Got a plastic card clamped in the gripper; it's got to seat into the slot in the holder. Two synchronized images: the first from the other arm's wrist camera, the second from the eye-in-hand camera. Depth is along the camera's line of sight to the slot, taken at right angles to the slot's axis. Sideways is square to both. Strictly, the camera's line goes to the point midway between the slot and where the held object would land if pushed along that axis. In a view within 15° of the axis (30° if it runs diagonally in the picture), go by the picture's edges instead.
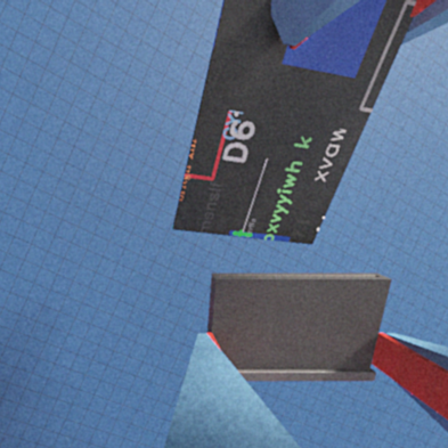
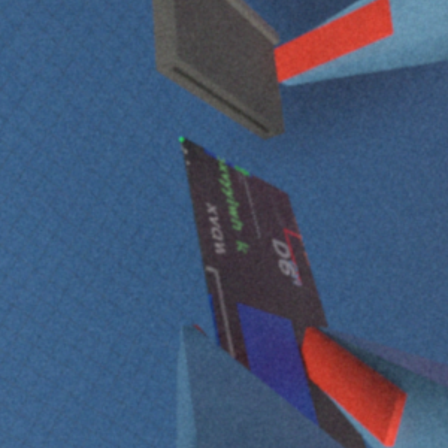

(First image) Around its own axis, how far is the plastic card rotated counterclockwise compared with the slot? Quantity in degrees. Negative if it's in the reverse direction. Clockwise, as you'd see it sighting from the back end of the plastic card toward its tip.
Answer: 6.4

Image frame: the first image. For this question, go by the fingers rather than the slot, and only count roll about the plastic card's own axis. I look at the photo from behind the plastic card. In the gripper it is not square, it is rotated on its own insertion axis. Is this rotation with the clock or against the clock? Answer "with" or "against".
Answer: with

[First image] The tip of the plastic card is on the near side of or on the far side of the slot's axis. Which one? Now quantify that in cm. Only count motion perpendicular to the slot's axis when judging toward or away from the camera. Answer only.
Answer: 0.00 cm

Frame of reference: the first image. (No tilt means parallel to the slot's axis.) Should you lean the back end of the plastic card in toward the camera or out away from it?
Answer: away

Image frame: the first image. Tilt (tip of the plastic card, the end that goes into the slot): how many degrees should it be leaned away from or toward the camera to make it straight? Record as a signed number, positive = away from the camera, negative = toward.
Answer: -7.0°

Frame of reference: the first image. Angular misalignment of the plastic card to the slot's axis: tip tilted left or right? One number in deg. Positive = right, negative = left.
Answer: -12.3

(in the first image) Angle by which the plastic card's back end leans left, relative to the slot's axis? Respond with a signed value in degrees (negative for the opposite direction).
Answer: -12.3
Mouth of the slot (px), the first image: (299, 276)
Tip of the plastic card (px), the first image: (244, 237)
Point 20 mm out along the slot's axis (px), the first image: (308, 218)
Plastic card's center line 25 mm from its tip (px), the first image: (268, 166)
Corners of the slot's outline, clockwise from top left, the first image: (223, 275), (373, 275), (376, 276), (224, 276)
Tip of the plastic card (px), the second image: (237, 167)
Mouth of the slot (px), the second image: (227, 104)
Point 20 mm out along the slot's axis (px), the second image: (233, 165)
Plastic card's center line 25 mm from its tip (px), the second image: (253, 230)
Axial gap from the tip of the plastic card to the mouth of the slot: 1.23 cm
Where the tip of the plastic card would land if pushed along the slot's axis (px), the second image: (234, 134)
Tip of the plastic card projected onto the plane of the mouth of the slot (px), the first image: (241, 269)

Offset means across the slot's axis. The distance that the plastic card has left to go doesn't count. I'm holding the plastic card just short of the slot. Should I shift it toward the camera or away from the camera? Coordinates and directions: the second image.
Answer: I should shift it toward the camera.

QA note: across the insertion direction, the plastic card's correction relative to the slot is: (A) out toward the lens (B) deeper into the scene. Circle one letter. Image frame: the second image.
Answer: A
